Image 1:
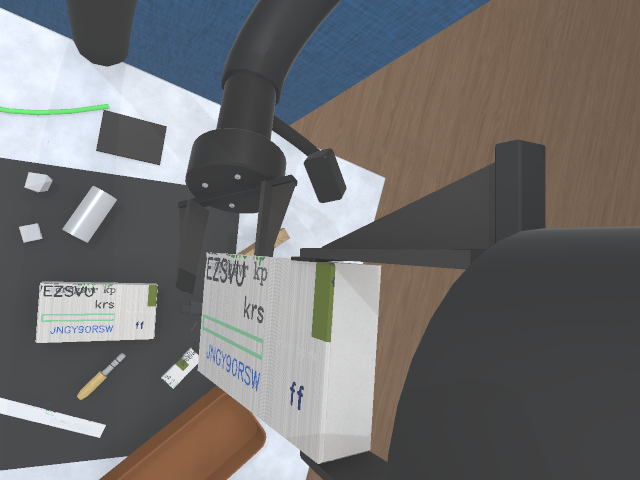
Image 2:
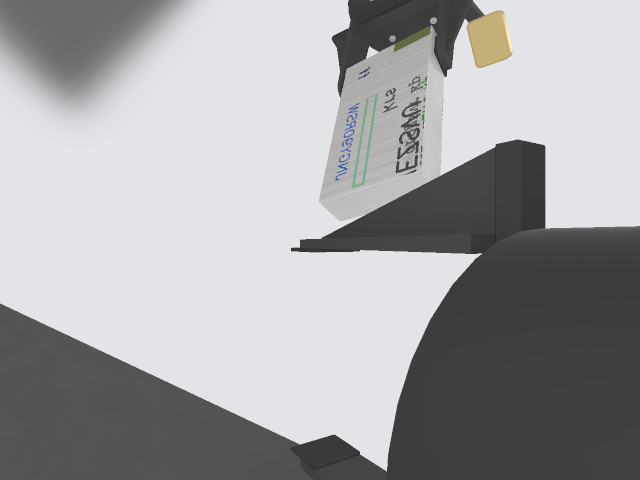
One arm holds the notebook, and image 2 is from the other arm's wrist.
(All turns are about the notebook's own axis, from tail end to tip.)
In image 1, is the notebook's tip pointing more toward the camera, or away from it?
Away
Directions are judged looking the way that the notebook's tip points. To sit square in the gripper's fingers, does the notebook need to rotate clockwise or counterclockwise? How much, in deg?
4 degrees counterclockwise
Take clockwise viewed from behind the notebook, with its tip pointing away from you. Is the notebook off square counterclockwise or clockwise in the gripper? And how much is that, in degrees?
4 degrees clockwise
